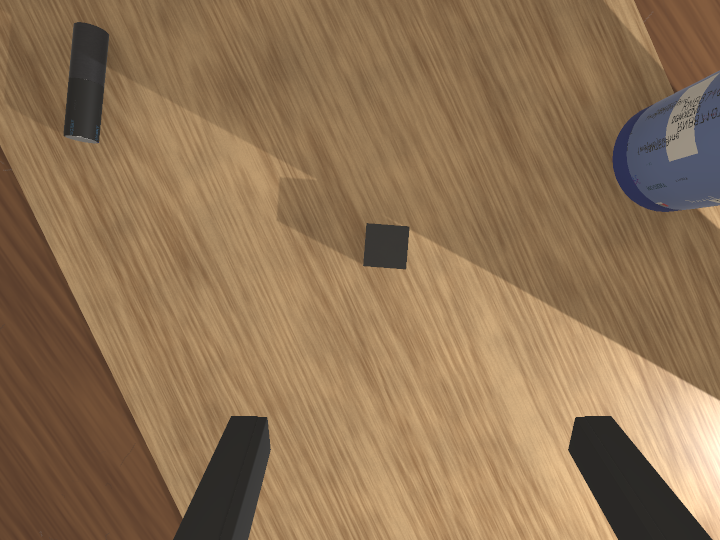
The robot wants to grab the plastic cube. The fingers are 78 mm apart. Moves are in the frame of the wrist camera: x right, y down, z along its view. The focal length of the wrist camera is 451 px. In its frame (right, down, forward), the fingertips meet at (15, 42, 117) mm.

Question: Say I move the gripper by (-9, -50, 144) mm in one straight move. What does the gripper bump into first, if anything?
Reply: Nothing

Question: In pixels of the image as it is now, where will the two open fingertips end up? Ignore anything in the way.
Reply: (303, 256) and (438, 256)

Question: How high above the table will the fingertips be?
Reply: 20 mm

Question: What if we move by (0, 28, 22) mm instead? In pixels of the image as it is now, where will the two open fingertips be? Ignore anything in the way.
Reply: (284, 496) and (537, 497)

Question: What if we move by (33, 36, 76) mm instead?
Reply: (383, 453) and (566, 453)
